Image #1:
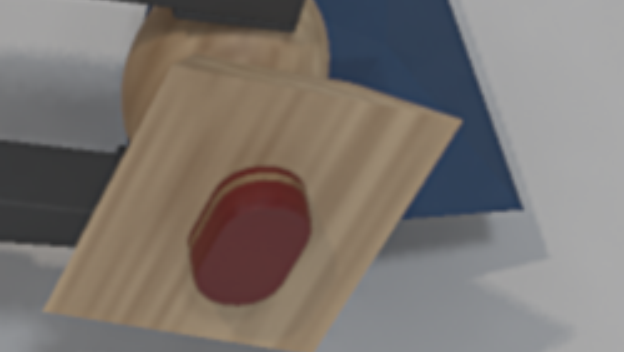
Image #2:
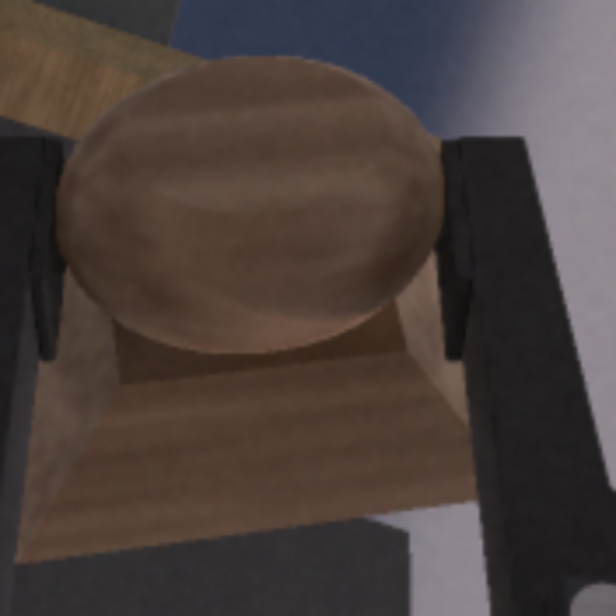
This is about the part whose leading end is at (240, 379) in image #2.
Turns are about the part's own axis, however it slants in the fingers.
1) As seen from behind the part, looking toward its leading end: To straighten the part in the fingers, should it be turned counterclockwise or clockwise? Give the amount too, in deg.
9° clockwise

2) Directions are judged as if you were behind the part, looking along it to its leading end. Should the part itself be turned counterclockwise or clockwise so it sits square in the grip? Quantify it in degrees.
9° clockwise

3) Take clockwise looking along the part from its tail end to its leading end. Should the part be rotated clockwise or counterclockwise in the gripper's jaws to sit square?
clockwise

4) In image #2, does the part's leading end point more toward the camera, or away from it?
away
